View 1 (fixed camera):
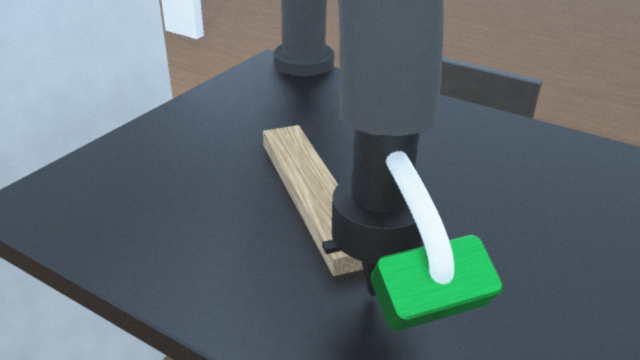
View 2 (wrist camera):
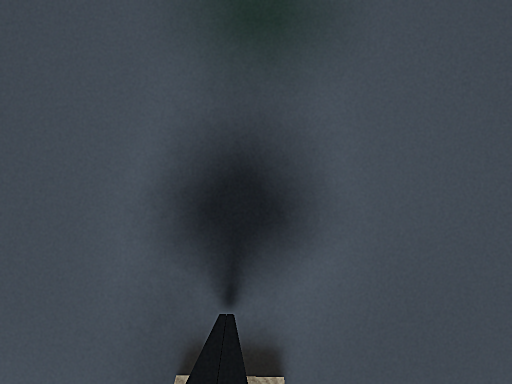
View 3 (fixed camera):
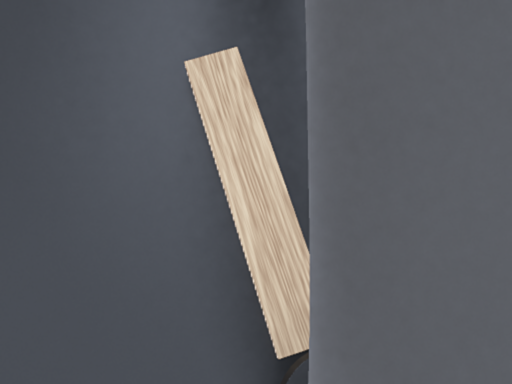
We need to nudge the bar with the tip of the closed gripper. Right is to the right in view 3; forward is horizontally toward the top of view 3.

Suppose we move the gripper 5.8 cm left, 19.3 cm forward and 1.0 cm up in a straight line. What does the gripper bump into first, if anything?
The bar
